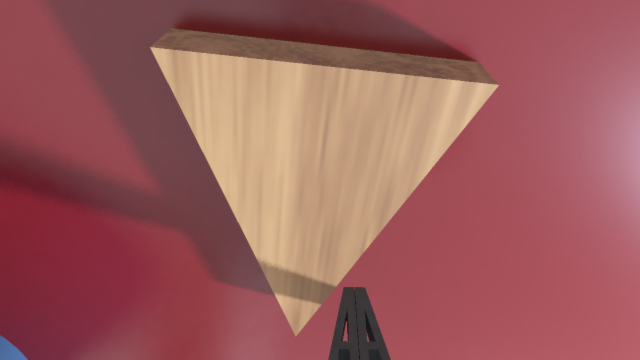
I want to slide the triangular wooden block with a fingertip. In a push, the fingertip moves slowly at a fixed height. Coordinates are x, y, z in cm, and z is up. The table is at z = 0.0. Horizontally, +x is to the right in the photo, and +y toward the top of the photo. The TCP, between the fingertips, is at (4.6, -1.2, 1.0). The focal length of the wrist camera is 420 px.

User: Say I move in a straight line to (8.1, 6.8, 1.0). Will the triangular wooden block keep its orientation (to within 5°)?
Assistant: Yes
